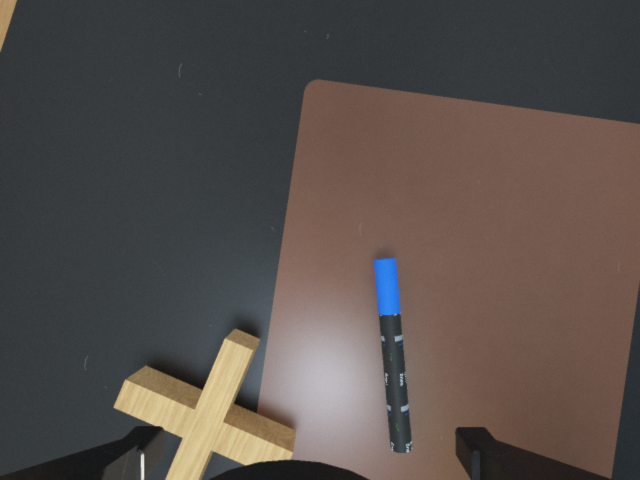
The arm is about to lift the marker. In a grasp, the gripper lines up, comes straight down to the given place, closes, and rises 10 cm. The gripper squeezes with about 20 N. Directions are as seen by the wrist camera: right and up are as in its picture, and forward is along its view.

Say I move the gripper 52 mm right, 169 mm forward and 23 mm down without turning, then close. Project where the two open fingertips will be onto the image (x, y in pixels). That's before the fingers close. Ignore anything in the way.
[323, 356] and [448, 356]

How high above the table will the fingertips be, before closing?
8 mm

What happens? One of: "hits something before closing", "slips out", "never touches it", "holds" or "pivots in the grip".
holds

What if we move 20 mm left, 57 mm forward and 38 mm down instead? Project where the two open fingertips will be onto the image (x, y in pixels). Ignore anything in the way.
[169, 461] and [368, 461]

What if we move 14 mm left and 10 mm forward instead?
[136, 425] and [404, 426]
